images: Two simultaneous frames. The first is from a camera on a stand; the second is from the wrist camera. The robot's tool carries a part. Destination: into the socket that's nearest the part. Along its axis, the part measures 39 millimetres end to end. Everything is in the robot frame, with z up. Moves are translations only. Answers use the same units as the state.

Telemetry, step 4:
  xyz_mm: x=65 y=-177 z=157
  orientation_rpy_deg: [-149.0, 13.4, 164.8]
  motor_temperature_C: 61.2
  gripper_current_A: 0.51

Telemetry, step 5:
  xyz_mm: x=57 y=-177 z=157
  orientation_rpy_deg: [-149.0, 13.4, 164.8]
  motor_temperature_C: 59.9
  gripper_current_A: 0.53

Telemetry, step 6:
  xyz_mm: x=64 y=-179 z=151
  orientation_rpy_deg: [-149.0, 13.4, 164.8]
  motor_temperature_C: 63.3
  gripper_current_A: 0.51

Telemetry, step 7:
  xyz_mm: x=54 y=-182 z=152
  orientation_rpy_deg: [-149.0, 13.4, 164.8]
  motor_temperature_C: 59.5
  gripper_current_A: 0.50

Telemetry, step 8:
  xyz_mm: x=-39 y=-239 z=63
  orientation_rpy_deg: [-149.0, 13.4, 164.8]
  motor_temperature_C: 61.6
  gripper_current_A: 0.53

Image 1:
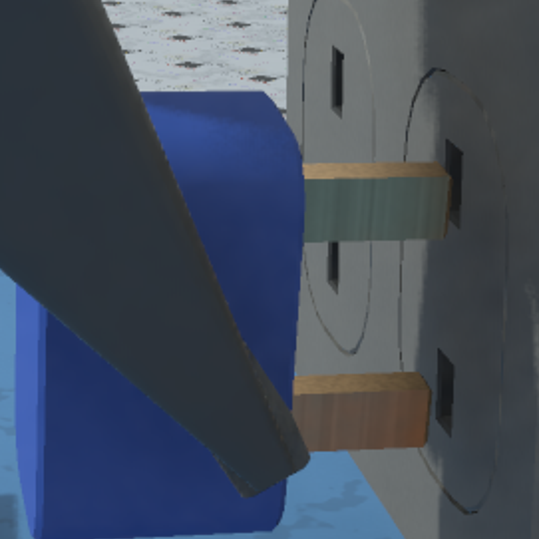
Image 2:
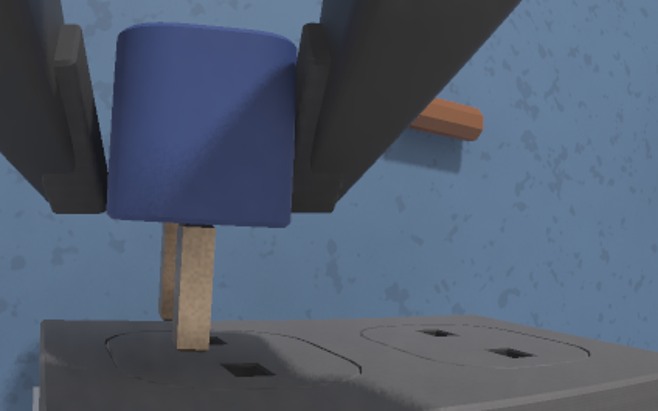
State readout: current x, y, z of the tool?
x=-39 y=-239 z=63
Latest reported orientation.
[-149.0, 13.4, 164.8]
